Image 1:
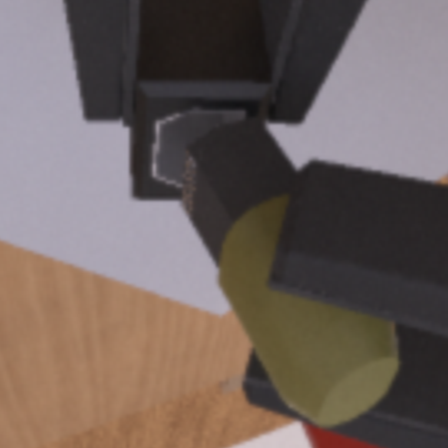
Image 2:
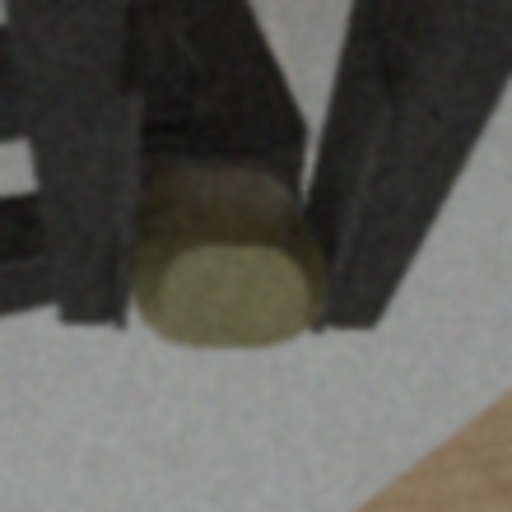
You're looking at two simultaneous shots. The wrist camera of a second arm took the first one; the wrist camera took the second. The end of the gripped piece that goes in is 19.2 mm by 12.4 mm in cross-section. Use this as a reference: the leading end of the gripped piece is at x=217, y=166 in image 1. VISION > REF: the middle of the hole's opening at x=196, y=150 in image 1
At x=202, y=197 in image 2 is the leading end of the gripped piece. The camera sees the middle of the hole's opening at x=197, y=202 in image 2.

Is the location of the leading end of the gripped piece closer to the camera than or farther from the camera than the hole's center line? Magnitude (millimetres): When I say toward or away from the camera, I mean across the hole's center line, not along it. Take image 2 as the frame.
3.1 mm closer

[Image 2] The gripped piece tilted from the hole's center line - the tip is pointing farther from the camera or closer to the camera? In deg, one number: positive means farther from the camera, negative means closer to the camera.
+22.2

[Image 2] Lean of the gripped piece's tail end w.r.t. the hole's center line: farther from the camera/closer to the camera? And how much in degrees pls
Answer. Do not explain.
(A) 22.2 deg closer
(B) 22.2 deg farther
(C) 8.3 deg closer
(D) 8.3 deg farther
A

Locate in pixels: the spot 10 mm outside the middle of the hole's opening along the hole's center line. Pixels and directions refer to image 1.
x=200, y=200

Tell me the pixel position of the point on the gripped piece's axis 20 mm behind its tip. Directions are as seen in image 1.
x=274, y=256

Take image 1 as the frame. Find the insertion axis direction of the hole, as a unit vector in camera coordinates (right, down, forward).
[0.00, -0.86, 0.52]

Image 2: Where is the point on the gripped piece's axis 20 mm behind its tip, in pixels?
x=214, y=235

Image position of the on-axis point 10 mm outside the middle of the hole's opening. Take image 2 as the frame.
x=210, y=243

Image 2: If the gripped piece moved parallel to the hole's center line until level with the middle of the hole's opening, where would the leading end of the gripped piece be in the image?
x=198, y=184

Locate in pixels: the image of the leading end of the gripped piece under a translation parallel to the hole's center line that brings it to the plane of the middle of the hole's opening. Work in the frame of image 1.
x=215, y=150
